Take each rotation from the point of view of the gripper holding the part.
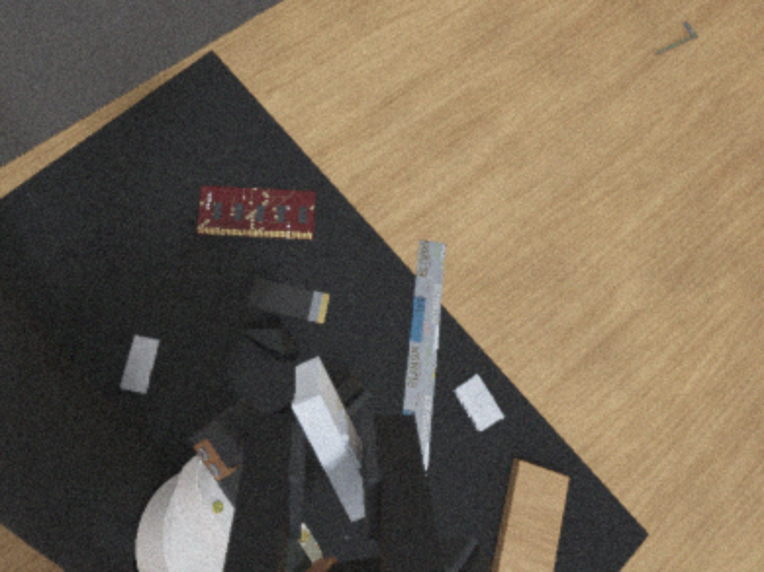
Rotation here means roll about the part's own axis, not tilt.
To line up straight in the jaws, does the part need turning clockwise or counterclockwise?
Clockwise

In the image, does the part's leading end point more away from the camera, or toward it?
Away
